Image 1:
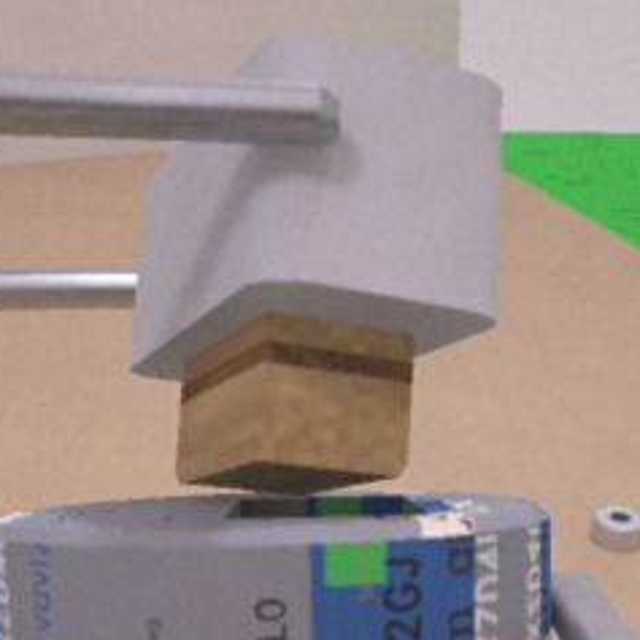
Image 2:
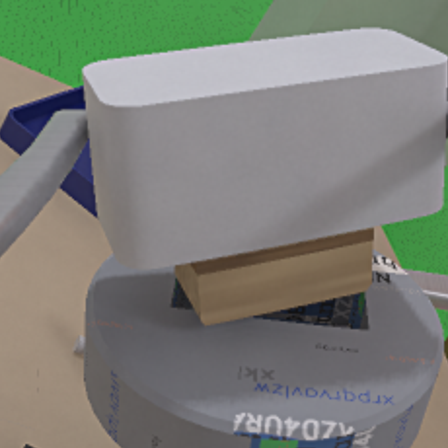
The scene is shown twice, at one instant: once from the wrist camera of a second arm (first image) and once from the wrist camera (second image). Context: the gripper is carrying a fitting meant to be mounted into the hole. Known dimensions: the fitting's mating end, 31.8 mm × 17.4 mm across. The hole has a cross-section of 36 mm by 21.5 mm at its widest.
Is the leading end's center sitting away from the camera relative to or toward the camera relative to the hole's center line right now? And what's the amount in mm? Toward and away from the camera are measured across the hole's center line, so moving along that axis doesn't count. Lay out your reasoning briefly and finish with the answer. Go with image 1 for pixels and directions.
Image 1: leading end at [281, 480], hole at [323, 505]
Image 2: leading end at [271, 286], hole at [271, 285]
Let g be the gap along the axis, d the offset away from image 1's camera, and s the offset to the right in image 1
s ≈ -4.9 mm
In image 1 it looks 3.1 mm out along the axis: 1.0 g + 0.07 d = 3.1
In image 2 it looks 0.1 mm across the axis (right is positive): -1.0 d - 0.07 s = 0.1
Solving: g = 3.1 mm, d = 0.2 mm
So: away, 0.2 mm
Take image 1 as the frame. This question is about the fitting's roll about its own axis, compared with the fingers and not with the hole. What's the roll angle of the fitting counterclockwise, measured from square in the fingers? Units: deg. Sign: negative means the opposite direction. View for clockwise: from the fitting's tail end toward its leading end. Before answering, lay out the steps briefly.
Across its leading end, its midline runs from [214, 473] to [345, 487]
Square in the fingers, that would run from [211, 475] to [351, 485]
So it's rolled about 21° counterclockwise
So: 21
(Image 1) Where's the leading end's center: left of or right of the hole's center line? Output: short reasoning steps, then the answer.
Leading end at [281, 480], hole at [323, 505]
Gap along the axis ≈ 3.1 mm
Pushed straight in, it lands at [282, 506]
Its miss has a component of 41.4 px left
Scale that way ≈ 8.48 px/mm
Offset = 41.4 / 8.48 = 4.9 mm
So: left
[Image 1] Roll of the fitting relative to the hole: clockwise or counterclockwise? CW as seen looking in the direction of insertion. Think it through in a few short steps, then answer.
Across its leading end, its midline runs from [214, 473] to [345, 487]
Matched to the hole, that would run from [211, 475] to [351, 485]
So it's rolled about 21° counterclockwise
So: counterclockwise
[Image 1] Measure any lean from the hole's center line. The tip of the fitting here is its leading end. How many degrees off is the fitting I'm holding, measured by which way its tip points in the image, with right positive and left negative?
-5°
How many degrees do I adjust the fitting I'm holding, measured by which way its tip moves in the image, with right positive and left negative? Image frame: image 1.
5°
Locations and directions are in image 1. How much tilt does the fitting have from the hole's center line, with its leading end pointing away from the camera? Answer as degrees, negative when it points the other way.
-9
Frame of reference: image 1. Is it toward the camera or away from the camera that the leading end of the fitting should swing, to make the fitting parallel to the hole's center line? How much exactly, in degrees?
away, 9°
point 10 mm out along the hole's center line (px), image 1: [321, 420]
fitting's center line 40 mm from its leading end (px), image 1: [301, 160]
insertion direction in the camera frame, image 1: [0.04, 0.99, 0.16]
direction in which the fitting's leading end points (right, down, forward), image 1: [-0.07, 1.00, 0.00]
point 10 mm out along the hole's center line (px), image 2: [278, 241]
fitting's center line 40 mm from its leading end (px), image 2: [265, 75]
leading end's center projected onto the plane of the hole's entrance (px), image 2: [269, 300]
